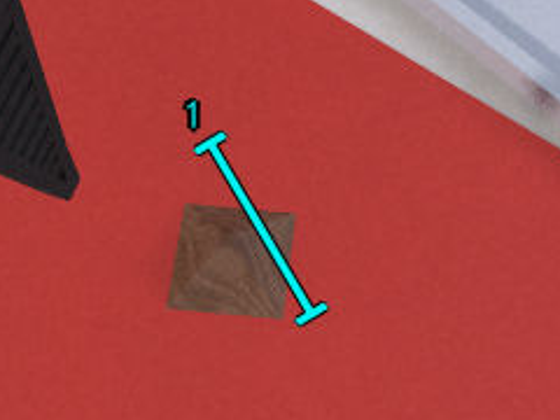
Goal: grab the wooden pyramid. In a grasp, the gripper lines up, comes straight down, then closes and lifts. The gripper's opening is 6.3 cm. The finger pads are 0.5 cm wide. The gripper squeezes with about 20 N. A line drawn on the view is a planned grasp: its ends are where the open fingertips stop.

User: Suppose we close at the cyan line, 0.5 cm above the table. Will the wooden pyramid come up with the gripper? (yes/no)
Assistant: no
